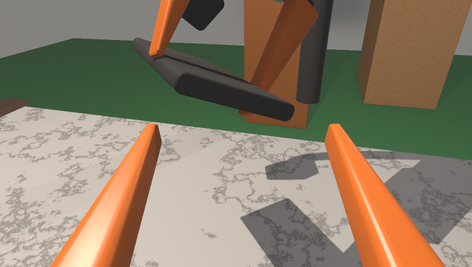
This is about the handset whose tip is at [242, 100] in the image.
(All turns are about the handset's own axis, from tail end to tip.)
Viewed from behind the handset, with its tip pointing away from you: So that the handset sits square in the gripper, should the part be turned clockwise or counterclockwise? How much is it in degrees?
16.2 deg counterclockwise
